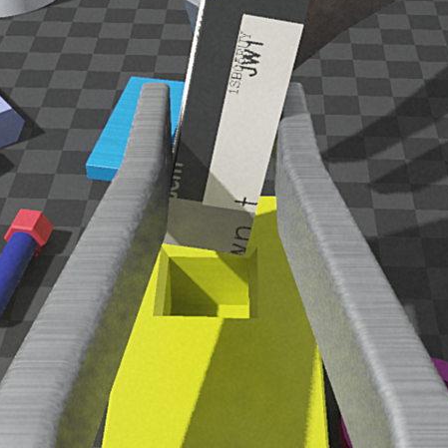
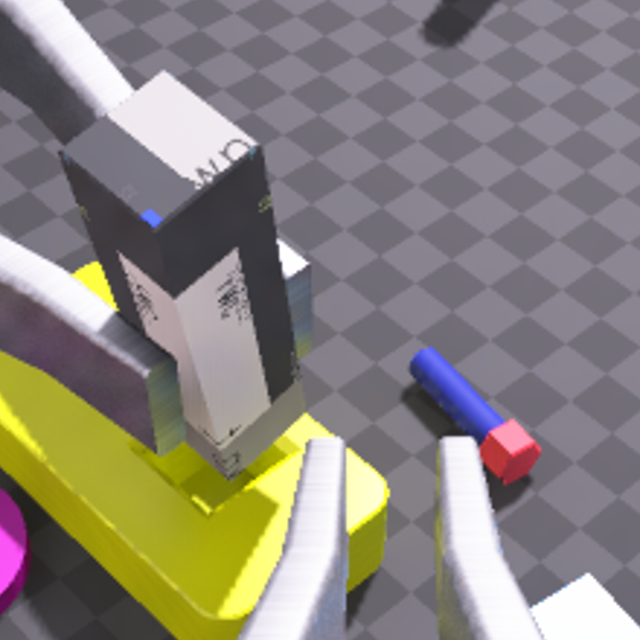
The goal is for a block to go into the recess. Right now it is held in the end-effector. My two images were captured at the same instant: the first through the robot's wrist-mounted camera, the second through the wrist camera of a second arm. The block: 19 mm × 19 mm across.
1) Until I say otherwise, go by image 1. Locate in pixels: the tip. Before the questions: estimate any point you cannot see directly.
[202, 225]
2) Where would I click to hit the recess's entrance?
[207, 279]
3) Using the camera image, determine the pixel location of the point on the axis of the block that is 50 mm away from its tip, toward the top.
[246, 29]
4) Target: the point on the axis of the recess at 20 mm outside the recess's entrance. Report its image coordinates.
[206, 215]
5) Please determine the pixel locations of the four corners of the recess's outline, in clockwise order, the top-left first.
[168, 250], [249, 251], [249, 311], [162, 310]
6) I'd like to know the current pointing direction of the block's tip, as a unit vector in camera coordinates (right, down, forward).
[-0.19, 0.84, 0.51]
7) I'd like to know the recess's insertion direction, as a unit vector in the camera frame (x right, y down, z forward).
[0.00, 0.80, 0.60]
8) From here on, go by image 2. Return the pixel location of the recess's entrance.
[214, 447]
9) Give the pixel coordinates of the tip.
[232, 416]
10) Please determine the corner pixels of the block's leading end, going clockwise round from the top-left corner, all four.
[161, 418], [234, 355], [303, 414], [230, 479]
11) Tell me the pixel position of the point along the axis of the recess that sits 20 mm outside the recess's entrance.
[206, 376]
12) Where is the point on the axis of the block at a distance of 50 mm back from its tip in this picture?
[187, 249]
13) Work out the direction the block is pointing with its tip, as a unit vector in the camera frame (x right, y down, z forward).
[0.02, 0.40, 0.91]
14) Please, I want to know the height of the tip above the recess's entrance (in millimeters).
12.6 mm
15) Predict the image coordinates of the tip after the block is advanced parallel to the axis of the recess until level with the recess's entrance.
[236, 459]
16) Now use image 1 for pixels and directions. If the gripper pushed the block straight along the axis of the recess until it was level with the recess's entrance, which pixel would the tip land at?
[203, 264]
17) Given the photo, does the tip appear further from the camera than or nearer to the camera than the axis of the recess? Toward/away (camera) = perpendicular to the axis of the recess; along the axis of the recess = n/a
Further
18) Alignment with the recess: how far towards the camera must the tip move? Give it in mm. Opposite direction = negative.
5.1
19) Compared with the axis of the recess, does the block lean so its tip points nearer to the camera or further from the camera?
Nearer
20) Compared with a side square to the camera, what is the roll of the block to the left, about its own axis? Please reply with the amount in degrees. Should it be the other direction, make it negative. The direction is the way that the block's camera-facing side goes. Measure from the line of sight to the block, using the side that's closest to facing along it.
-7
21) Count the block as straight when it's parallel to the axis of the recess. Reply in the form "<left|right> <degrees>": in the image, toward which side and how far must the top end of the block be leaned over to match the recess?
left 11
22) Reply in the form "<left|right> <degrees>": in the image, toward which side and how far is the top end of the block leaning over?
right 11
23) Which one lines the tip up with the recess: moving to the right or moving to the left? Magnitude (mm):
Right, 0.8 mm
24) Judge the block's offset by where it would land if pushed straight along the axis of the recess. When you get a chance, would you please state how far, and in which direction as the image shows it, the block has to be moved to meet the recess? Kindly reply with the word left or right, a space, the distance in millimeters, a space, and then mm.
right 0.8 mm
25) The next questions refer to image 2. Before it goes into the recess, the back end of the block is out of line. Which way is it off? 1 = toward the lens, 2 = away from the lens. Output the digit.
1
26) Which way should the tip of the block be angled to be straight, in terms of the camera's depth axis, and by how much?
Toward the camera, 11°
